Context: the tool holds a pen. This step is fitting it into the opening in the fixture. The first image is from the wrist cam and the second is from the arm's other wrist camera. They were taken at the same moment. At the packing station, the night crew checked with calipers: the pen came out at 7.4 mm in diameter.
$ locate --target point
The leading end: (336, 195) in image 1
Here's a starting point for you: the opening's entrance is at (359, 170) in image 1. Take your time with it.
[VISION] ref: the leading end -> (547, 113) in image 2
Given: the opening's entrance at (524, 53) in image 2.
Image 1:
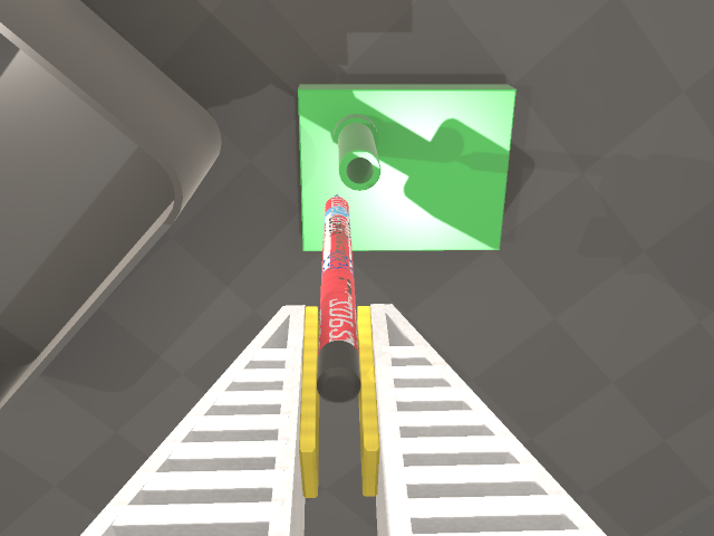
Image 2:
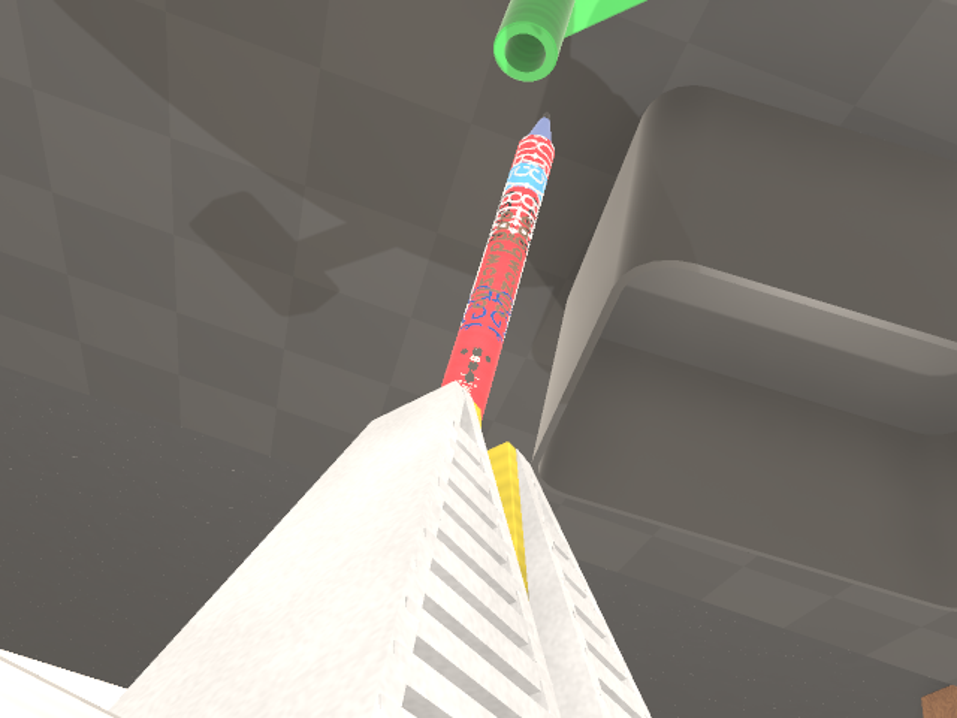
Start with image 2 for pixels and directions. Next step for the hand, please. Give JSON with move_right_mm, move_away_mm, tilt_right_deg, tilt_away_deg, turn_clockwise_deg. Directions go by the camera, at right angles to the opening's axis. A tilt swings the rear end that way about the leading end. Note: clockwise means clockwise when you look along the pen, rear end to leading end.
{"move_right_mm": -8.4, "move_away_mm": -2.6, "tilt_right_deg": 0, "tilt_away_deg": 0, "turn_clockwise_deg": 0}
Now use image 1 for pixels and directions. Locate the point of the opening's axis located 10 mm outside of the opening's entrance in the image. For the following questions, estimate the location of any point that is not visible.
(361, 179)
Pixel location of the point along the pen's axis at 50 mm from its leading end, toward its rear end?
(337, 257)
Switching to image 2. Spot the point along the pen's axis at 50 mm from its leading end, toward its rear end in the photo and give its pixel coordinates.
(497, 279)
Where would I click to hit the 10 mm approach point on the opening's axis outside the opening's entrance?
(516, 78)
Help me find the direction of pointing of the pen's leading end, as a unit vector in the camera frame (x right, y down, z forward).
[0.22, -0.75, 0.63]
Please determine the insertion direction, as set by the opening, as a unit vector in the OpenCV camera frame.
[0.22, -0.75, 0.63]
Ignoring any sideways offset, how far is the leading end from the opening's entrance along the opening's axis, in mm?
14.2 mm
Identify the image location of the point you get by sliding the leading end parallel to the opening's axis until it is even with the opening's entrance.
(558, 76)
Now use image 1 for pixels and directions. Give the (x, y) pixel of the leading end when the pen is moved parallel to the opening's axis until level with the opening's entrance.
(336, 182)
